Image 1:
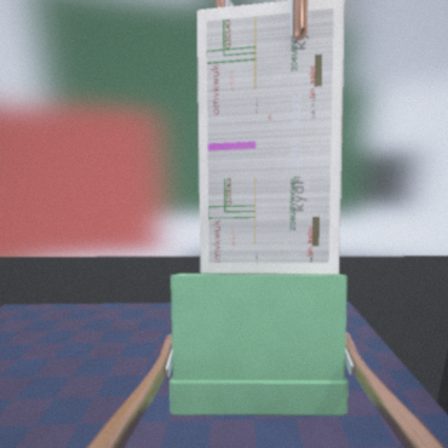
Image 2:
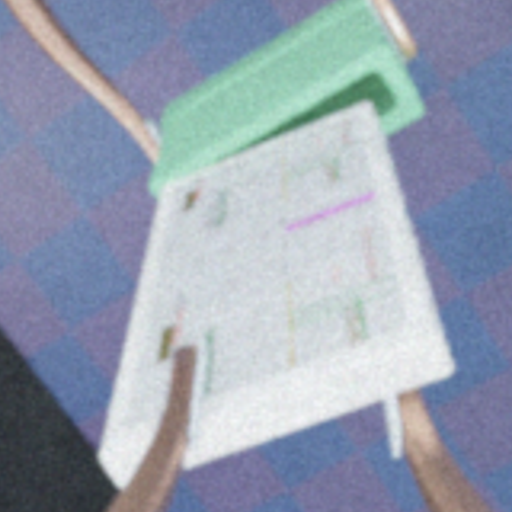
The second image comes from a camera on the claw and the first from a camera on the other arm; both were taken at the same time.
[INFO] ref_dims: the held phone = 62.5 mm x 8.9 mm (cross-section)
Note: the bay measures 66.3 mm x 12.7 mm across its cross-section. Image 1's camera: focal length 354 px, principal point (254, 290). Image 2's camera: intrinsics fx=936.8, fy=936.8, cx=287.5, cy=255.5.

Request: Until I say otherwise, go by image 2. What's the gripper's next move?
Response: Roll the held phone 8 deg anticlockwise, as seen from its rear end. Move the held phone 4.0 mm to the right and 2.2 mm nearer to the camera. Then slide it straight in.

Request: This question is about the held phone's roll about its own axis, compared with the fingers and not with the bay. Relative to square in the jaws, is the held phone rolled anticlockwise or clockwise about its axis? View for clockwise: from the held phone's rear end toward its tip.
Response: anticlockwise
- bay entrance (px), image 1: (258, 274)
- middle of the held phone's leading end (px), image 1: (268, 273)
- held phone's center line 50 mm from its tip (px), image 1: (268, 161)
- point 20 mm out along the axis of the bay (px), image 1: (258, 230)
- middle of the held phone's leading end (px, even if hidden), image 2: (270, 157)
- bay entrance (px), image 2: (284, 149)
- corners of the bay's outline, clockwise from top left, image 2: (171, 189), (378, 68), (401, 107), (197, 223)
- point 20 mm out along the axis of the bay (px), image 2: (285, 178)
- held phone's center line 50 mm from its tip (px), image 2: (270, 241)
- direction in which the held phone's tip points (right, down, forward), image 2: [-0.02, -0.48, 0.88]
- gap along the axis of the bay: 0.4 mm
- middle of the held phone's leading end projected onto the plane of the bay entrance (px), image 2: (270, 156)
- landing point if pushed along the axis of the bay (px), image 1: (268, 274)
